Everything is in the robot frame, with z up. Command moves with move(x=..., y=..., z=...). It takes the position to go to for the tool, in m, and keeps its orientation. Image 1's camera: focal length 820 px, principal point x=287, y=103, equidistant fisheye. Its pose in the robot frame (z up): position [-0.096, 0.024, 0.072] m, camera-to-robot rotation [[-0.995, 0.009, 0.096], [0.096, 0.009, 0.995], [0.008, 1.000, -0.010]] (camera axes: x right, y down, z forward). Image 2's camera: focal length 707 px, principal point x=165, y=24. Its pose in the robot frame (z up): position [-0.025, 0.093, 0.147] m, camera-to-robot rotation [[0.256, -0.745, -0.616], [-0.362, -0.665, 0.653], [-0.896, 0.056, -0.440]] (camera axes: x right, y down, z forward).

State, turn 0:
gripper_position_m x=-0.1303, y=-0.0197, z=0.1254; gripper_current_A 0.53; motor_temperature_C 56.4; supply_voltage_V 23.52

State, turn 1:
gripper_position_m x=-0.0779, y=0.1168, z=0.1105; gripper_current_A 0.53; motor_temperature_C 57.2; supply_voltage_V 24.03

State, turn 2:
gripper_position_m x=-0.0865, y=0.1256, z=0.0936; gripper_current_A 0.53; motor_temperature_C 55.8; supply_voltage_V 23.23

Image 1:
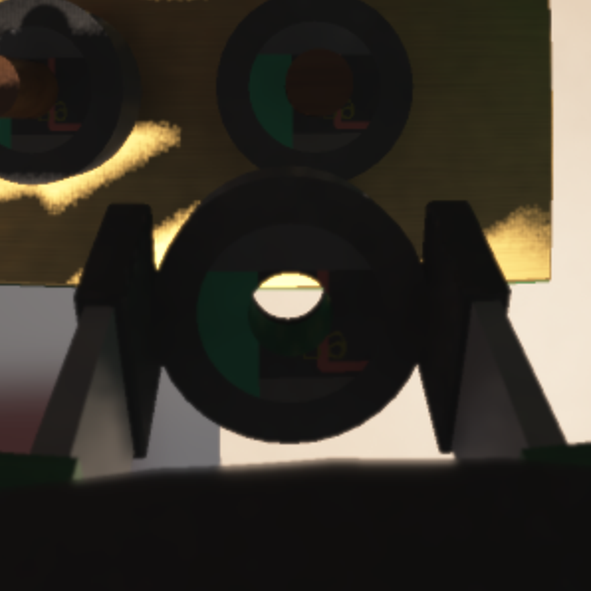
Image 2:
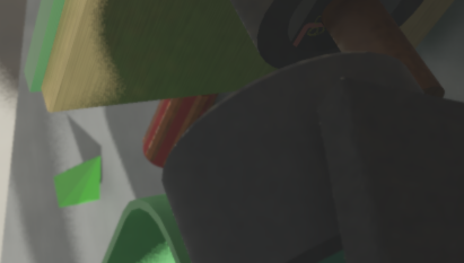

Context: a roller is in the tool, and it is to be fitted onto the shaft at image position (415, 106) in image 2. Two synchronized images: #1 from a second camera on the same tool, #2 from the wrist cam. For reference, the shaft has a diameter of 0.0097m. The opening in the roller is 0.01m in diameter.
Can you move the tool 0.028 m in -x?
move(x=-0.1145, y=0.1256, z=0.0936)
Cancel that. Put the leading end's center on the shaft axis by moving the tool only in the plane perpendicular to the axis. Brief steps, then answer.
Now at x=-0.0865, y=0.1256, z=0.0936
Move by x=-0.0047, y=0.0005, z=-0.0281
x: -0.0865 - 0.0047 = -0.0912
y: 0.1256 + 0.0005 = 0.1261
z: 0.0936 - 0.0281 = 0.0655
Final answer: move(x=-0.0912, y=0.1261, z=0.0655)
